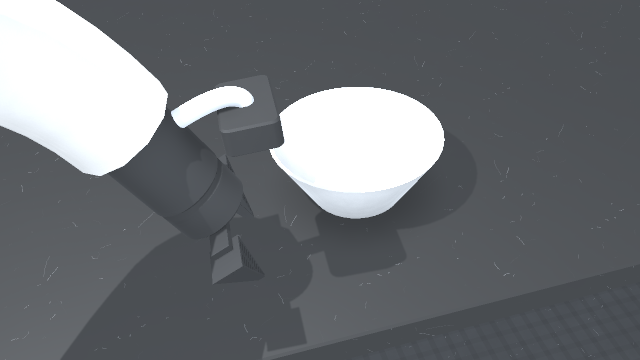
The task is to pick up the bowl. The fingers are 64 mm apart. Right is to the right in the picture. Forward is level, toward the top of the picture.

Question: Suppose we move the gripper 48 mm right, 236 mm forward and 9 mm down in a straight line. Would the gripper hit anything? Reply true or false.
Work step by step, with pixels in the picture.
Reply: Path of the gripper's tip: (255, 245) to (316, 91)
Height above the table: 58 mm to 49 mm
After 75 mm, a finger hits the bowl at (270, 150).
Answer: true
